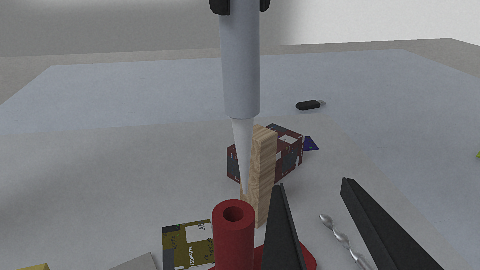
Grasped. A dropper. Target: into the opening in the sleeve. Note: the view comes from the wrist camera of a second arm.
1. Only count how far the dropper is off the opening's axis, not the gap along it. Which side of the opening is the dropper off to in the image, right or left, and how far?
Right, 6.8 mm

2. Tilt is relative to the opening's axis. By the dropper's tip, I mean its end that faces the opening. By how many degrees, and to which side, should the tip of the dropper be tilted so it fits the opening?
2° to the left

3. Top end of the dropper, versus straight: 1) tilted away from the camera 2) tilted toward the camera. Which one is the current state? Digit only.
1

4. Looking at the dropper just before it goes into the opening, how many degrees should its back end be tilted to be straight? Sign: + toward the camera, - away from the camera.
+2°

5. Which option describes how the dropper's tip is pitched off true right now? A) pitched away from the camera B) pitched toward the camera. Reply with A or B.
B

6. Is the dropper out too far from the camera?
Yes

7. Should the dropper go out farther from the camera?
No

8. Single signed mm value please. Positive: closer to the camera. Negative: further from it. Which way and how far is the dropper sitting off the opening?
-3.9
